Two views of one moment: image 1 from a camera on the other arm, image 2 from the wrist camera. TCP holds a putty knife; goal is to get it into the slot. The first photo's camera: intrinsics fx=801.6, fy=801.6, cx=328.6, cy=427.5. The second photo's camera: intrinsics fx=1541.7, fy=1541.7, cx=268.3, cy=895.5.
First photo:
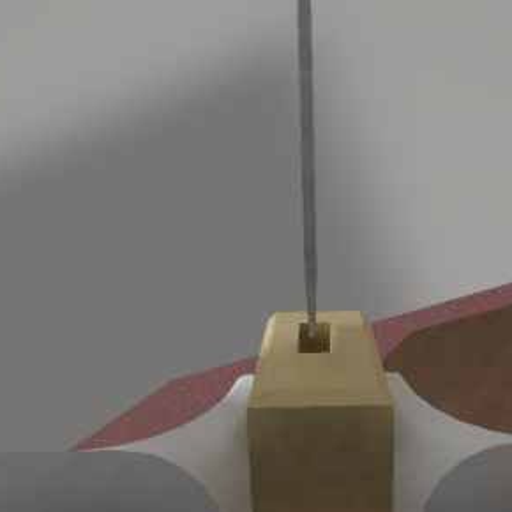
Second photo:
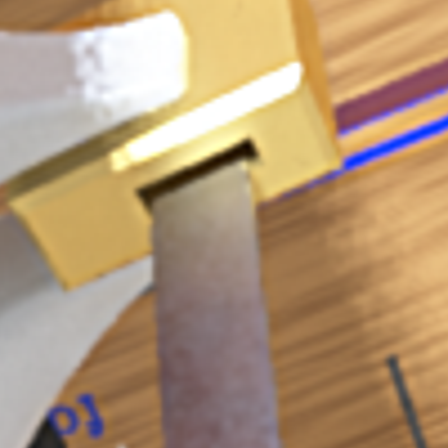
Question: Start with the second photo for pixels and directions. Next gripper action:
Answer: It's lined up and straight, so guide it straight in.
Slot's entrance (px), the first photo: x=314, y=336
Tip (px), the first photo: x=312, y=324
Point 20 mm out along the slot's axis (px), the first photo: x=311, y=177
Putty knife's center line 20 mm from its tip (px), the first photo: x=308, y=164
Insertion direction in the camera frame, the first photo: [0.02, 0.94, 0.34]
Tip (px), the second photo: x=198, y=182
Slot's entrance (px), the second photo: x=198, y=177
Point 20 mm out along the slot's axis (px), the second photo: x=208, y=273
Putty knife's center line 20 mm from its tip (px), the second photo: x=207, y=279
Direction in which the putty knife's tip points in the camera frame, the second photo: [-0.08, -0.84, 0.53]
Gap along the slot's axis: 0.2 cm
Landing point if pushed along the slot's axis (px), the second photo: x=198, y=175
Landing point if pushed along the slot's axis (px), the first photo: x=312, y=336
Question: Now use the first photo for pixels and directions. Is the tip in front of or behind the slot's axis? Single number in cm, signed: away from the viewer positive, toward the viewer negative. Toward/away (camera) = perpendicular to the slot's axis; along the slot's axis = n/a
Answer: 0.0
